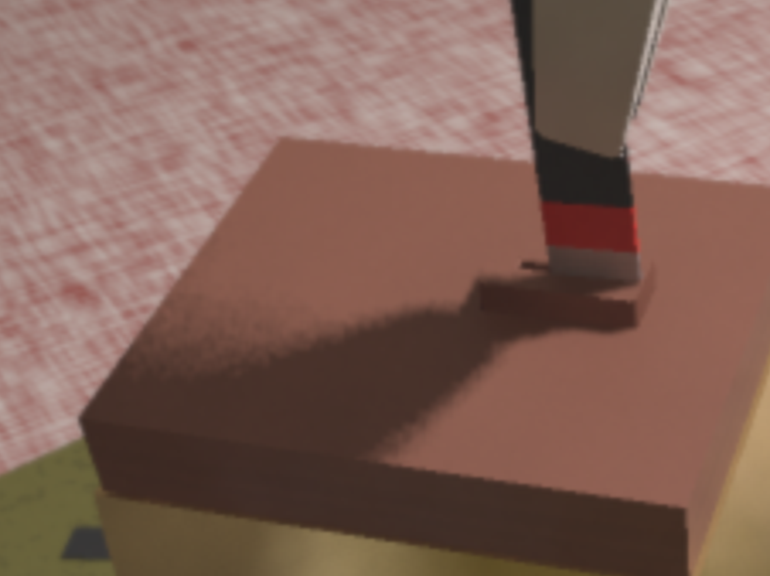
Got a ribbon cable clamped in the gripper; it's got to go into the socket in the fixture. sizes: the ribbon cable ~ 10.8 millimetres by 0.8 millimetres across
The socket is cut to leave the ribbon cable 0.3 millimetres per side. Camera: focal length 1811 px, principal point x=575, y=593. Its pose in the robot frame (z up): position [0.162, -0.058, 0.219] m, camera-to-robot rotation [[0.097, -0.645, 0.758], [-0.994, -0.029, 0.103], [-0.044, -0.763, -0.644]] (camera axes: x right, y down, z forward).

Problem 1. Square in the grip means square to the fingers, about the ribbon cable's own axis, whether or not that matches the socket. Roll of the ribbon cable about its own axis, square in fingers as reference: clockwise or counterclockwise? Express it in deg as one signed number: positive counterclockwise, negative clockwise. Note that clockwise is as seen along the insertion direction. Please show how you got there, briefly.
Across its tip, its midline runs from x=551, y=271 to x=641, y=279
Square in the fingers, that would run from x=551, y=270 to x=640, y=280
So it's rolled about 1° counterclockwise
So: 1

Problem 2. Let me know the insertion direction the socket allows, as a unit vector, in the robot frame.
[0.10, -0.02, -0.99]

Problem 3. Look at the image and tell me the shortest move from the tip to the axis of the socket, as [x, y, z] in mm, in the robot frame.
[1.8, 3.7, 0.1]

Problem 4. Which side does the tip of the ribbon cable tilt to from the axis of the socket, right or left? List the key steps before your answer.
Tip at x=595, y=275
10 mm back along its center line: x=586, y=203
If it were straight, that would be at x=589, y=201
The difference has a component of 3.4 px left
At about 8.99 px/mm, that's 3.4 / 8.99 = 0.4 mm
Its tail end leans asin(0.4 / 10) = 2° that way, so its tip points right
So: Right

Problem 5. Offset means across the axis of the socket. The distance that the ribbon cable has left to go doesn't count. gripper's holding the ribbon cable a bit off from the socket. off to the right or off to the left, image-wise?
to the right

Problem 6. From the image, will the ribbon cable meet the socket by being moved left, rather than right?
Yes

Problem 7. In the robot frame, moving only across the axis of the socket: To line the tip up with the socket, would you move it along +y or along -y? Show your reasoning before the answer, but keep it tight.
Move right ≈ -3.4 mm, along [0.14, -0.99, 0.03]
Move to the far side ≈ 2.3 mm, along [0.99, 0.14, 0.10]
y: -3.4 × -0.99 + 2.3 × 0.14 = 3.7 mm
So: +y

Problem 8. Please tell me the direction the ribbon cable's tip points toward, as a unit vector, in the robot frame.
[0.13, -0.05, -0.99]

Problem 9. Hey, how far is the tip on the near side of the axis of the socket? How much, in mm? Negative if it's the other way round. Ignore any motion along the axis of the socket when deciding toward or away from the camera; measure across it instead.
2.3
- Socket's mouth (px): x=566, y=268
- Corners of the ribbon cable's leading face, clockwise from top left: x=552, y=269, x=642, y=277, x=640, y=281, x=550, y=273
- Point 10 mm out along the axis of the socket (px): x=559, y=195
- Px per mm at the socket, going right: 8.6

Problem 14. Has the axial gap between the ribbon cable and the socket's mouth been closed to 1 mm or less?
Yes
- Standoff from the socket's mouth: 0.3 mm
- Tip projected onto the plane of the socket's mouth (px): x=596, y=277
